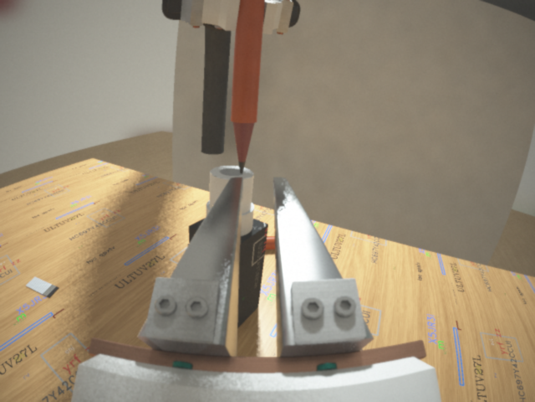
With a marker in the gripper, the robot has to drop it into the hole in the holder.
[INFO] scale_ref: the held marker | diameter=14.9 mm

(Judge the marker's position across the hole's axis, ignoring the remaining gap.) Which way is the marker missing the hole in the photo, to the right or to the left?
It's missing it to the right.
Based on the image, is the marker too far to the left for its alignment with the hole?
No
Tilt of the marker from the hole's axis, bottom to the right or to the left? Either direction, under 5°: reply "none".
none
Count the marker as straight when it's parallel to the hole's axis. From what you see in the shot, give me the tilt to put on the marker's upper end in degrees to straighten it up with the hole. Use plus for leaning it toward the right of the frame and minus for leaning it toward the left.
2°
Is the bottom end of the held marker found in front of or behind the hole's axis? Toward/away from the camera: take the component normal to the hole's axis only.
In front
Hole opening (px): [231, 171]
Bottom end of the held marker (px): [241, 173]
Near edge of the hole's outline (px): [231, 175]
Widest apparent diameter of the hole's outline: 25 px
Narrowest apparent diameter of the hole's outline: 8 px
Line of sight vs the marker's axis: 70°
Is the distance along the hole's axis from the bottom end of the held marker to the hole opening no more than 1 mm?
Yes
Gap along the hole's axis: 0.0006 m
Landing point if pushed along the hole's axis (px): [241, 174]
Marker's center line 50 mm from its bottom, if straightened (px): [248, 89]
